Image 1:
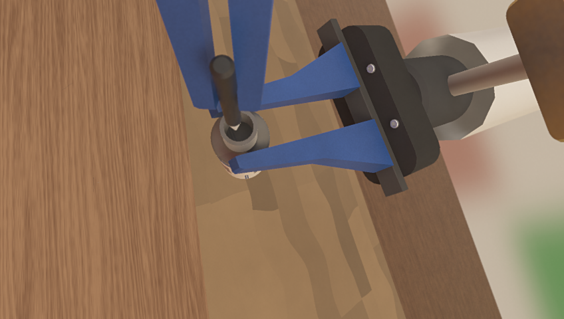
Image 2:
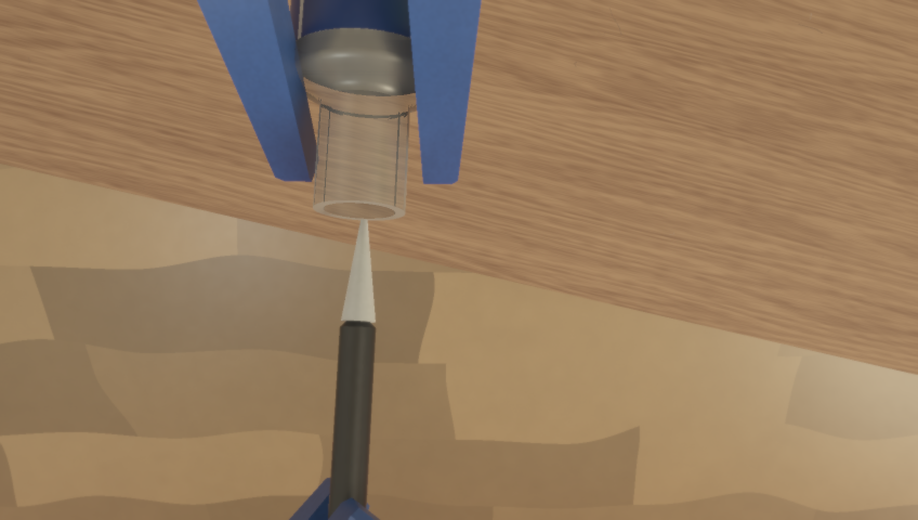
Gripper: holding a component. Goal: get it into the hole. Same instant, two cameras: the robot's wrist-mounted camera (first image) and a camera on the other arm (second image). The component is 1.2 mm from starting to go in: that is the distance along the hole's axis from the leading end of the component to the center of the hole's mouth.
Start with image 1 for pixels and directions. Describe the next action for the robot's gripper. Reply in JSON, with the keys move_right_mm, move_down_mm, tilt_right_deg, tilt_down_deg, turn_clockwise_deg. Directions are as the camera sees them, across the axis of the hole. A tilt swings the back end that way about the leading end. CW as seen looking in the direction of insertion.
{"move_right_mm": 1.2, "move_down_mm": -1.1, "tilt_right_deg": 0, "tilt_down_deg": 0, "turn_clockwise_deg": 0}
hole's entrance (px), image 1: (238,126)
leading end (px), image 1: (235,128)
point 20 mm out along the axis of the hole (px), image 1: (236,115)
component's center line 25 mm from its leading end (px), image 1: (232,114)
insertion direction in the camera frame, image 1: [-0.07, 0.13, 0.99]
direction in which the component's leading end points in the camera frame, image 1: [-0.06, 0.13, 0.99]
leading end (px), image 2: (364,219)
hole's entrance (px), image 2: (359,211)
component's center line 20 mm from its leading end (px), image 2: (357,337)
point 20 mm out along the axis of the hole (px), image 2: (352,329)
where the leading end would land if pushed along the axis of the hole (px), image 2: (364,213)
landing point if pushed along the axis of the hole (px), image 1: (235,129)
